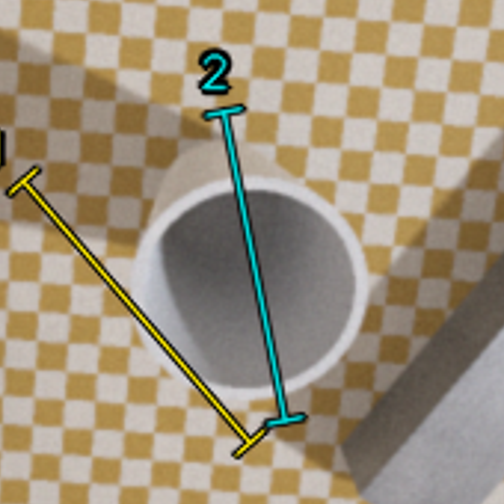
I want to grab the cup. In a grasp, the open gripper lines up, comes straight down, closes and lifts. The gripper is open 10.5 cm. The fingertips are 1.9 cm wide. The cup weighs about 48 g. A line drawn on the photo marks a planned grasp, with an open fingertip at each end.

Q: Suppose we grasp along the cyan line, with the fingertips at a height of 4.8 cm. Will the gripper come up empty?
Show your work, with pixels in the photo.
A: Open fingertips: (224, 112) and (285, 420)
Way in: clear.
The fingers overlap it by 3.4 cm from their tips.
Width at the pads: 6.2 cm
Once gripped, the pads press on it head-on.
Weight: about 48 g
Center of mass: (233, 238), 0.5 cm horizontally from the middle of where it's gripped
The pads can hold that.
Answer: No
